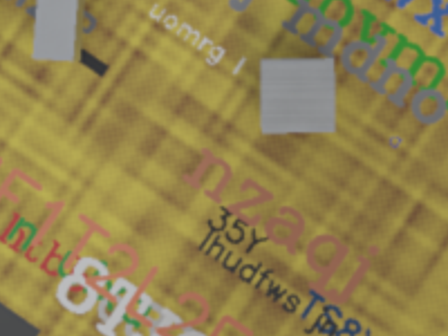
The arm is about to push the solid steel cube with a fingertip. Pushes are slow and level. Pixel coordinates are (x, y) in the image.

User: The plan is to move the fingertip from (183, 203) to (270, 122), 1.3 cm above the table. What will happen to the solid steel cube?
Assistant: It slides along with almost no turn.
